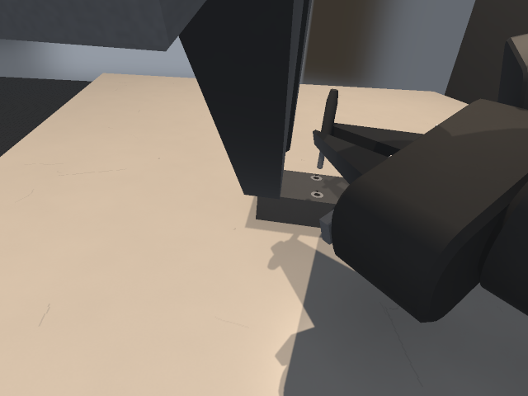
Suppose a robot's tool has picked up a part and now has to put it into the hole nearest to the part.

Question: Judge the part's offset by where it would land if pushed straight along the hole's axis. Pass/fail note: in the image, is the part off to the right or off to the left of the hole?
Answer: Off to the left
